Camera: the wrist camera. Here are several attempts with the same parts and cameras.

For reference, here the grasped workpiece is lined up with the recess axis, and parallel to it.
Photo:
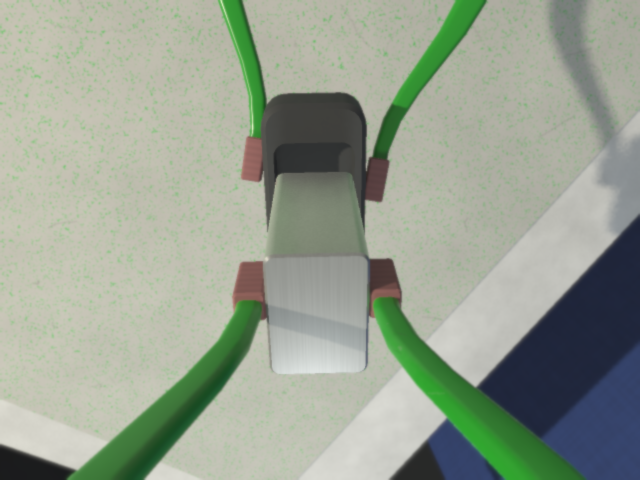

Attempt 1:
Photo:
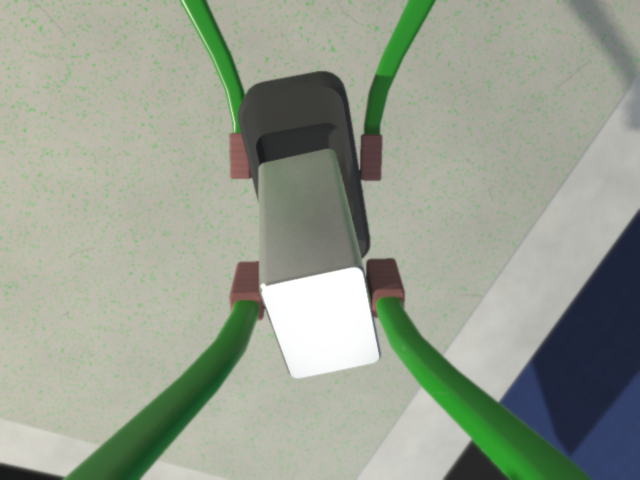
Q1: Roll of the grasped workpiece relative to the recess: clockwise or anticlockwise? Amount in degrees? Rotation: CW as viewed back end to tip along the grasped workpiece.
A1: Anticlockwise, 1 deg
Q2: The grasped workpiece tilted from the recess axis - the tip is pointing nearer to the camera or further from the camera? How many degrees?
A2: Nearer, 10 deg

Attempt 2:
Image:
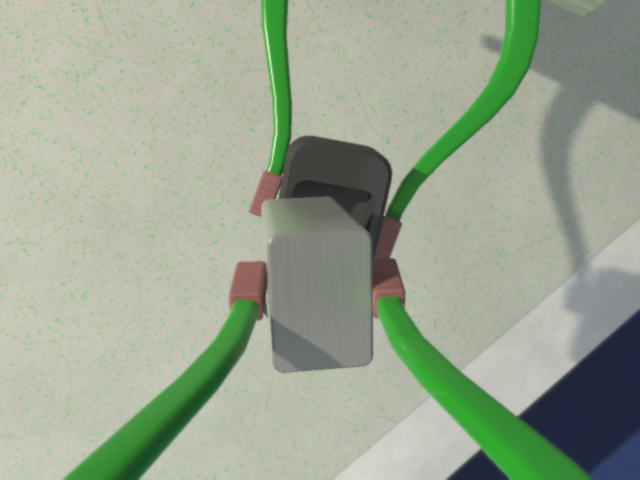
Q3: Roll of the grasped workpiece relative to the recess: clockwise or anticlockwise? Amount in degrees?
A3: Anticlockwise, 12 deg
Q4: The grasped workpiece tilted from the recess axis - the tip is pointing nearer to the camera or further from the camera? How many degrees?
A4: Further, 2 deg

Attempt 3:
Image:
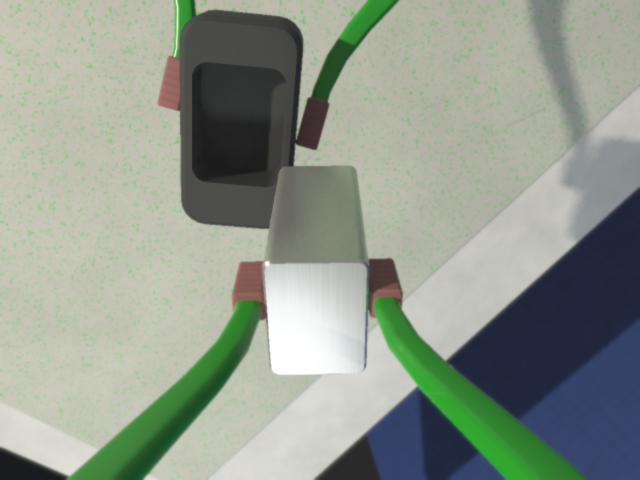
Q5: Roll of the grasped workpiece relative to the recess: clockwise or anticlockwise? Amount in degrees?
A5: Anticlockwise, 7 deg
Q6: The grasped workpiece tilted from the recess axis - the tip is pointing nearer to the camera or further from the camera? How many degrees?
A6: Nearer, 4 deg

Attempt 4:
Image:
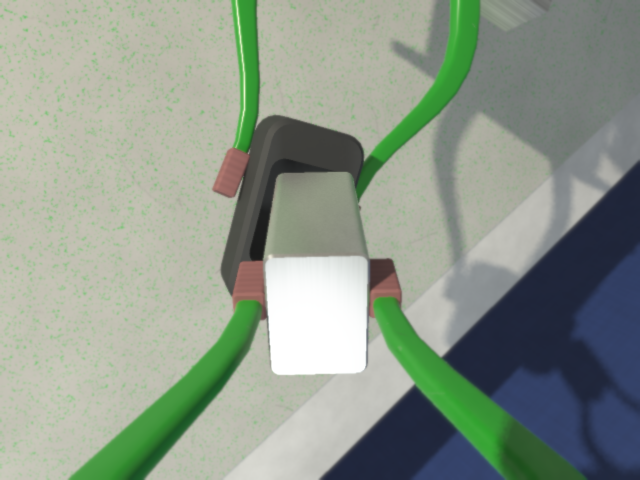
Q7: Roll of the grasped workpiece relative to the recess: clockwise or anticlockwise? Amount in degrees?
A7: Anticlockwise, 19 deg
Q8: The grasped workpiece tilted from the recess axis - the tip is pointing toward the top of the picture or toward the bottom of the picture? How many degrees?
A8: Up, 9 deg

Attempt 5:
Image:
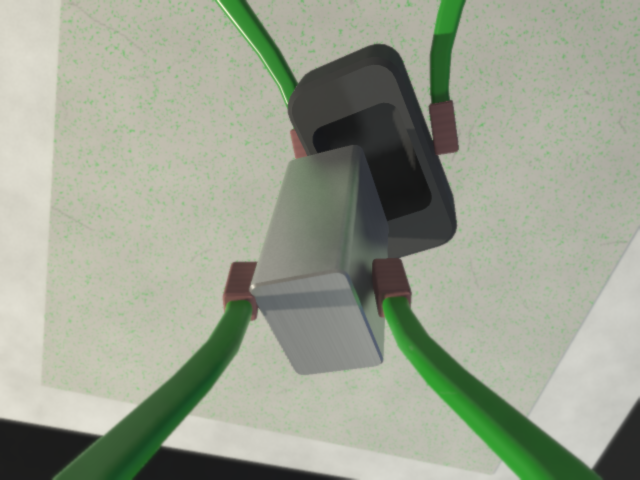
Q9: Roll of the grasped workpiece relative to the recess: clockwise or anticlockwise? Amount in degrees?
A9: Clockwise, 6 deg
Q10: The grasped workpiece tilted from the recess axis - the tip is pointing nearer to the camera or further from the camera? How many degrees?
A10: Nearer, 7 deg

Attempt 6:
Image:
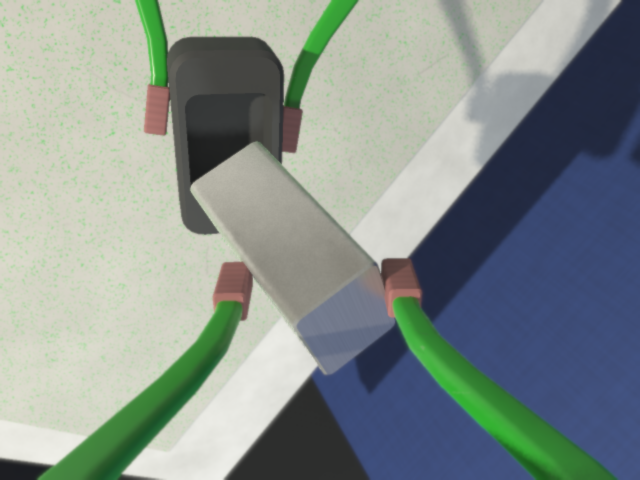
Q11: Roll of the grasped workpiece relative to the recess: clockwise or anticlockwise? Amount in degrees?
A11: Anticlockwise, 26 deg
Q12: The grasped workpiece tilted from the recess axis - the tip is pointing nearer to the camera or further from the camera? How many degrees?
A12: Nearer, 14 deg

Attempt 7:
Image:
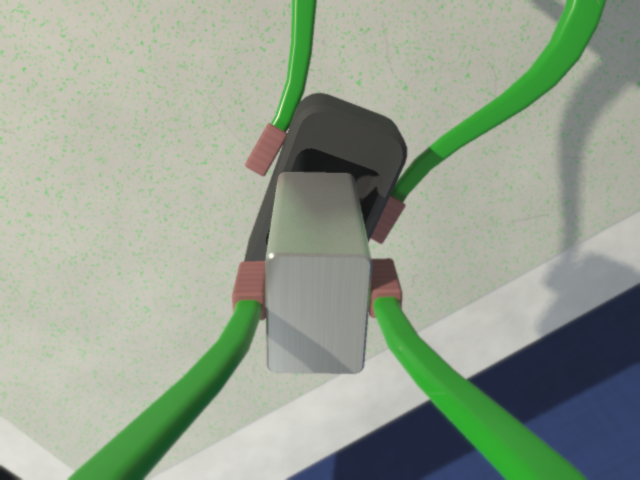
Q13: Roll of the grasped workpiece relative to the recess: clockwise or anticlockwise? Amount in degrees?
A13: Anticlockwise, 19 deg
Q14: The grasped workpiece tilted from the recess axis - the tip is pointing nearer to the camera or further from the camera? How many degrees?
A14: 0 deg
